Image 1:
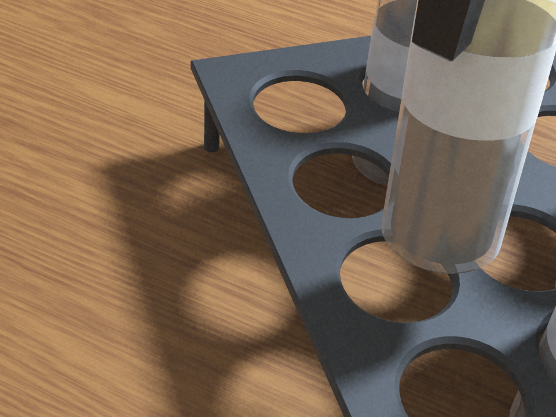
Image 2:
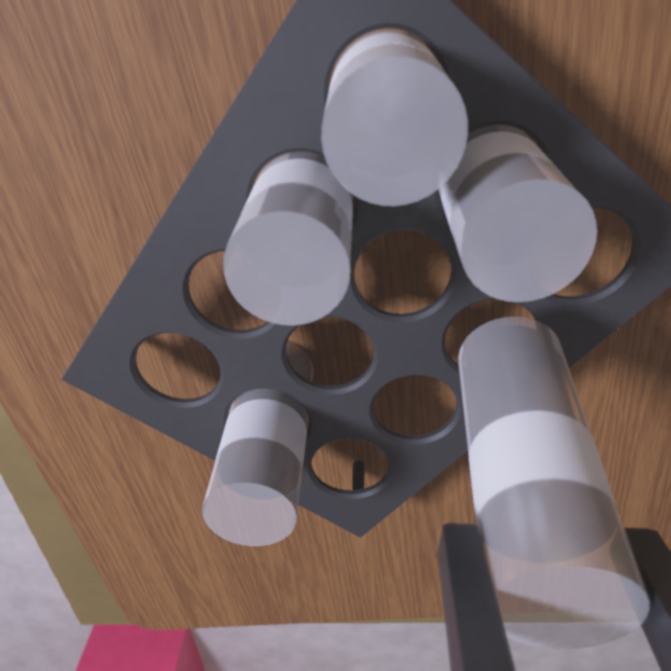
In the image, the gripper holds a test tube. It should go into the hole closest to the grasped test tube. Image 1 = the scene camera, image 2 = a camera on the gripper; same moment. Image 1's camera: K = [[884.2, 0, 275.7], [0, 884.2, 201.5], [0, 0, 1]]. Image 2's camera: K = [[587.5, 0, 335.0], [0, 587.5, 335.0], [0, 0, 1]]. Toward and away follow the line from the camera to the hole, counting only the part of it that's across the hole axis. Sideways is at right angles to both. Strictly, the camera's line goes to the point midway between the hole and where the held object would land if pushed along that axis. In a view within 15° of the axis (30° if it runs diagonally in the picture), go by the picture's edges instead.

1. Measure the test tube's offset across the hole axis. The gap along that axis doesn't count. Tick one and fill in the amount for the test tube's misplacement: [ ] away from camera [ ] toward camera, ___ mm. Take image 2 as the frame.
Toward camera, 6.8 mm

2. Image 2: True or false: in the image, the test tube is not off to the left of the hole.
True

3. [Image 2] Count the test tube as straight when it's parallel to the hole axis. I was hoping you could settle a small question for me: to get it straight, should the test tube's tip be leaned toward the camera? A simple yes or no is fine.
No

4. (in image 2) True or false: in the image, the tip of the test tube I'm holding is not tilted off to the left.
True

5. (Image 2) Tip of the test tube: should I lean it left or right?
Left.
